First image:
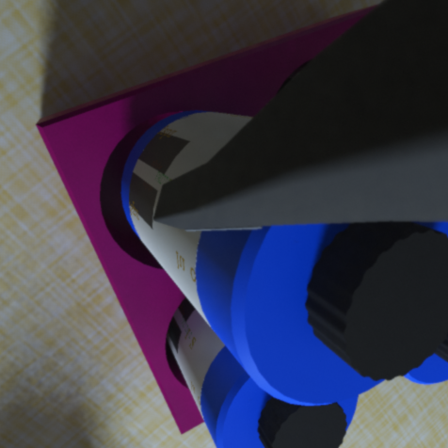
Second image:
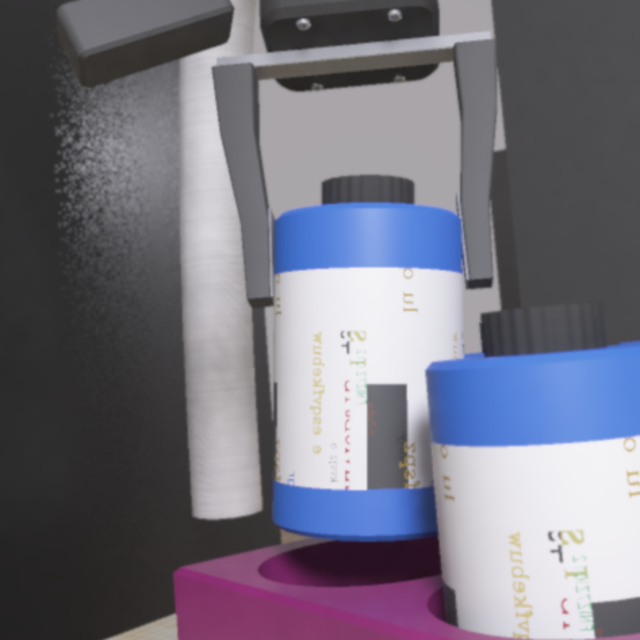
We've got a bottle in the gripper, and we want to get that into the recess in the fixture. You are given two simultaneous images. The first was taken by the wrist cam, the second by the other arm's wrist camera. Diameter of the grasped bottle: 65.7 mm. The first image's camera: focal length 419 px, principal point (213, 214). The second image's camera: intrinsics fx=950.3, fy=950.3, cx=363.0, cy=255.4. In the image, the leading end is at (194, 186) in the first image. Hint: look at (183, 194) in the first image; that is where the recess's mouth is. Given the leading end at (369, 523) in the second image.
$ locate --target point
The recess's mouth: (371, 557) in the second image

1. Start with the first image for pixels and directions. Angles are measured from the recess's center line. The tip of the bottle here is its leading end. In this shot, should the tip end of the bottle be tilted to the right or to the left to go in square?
It should be tilted to the right.

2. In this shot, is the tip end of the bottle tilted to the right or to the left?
It's tilted to the left.

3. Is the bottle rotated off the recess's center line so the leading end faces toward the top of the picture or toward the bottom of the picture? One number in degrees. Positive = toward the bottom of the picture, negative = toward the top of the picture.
-1.3

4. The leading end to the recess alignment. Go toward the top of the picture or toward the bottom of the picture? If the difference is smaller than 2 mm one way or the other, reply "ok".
down

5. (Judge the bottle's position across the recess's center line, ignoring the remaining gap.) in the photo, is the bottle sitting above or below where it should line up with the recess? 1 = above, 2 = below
1
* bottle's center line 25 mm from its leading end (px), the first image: (217, 199)
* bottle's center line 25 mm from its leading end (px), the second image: (369, 448)
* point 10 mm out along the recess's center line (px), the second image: (368, 527)
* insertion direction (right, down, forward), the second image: [0.08, 0.99, -0.10]
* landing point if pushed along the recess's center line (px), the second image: (372, 553)
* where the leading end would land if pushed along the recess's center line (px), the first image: (187, 182)

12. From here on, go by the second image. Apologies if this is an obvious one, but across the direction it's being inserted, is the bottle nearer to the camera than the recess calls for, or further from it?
further
